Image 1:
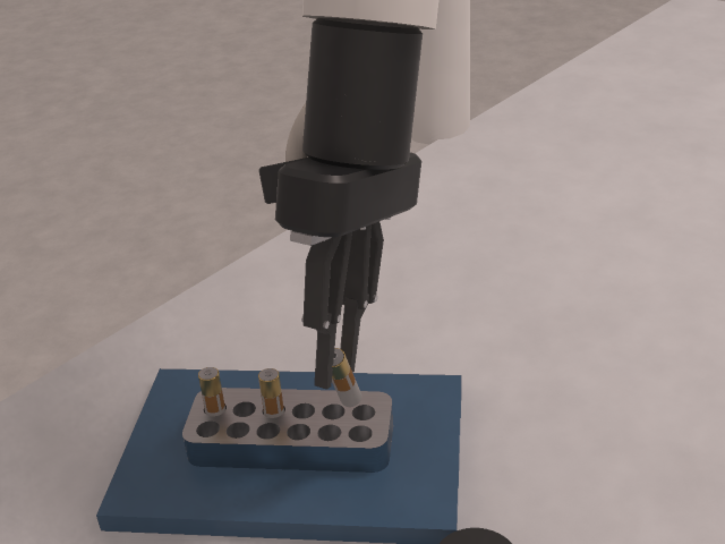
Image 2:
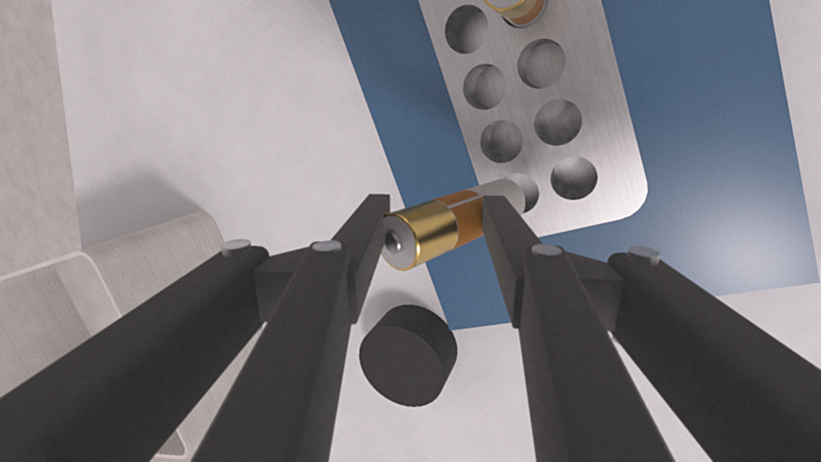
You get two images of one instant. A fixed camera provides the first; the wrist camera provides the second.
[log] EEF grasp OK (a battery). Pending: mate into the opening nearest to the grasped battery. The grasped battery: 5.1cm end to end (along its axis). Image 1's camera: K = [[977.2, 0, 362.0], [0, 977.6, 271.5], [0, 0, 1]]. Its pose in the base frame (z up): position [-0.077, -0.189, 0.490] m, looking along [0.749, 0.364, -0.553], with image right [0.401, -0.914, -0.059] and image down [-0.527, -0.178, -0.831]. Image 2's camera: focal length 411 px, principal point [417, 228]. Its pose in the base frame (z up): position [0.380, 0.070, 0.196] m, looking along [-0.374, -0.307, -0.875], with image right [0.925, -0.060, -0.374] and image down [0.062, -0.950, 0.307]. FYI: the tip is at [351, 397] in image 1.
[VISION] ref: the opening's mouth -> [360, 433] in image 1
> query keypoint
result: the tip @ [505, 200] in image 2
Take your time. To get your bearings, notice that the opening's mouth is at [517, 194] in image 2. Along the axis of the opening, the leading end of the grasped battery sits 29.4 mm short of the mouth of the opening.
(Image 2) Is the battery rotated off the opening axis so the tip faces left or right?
Right
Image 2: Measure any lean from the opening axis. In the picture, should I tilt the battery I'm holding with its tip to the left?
Yes
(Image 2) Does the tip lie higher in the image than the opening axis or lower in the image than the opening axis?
Higher
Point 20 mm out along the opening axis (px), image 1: [358, 411]
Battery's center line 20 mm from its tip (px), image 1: [344, 382]
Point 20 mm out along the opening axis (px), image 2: [508, 207]
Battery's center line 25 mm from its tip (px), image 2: [458, 218]
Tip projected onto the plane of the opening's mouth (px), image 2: [519, 181]
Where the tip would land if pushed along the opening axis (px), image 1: [354, 431]
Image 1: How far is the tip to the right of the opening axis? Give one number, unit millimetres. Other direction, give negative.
-4
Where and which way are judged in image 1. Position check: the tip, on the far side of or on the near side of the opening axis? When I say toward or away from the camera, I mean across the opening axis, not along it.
Far side
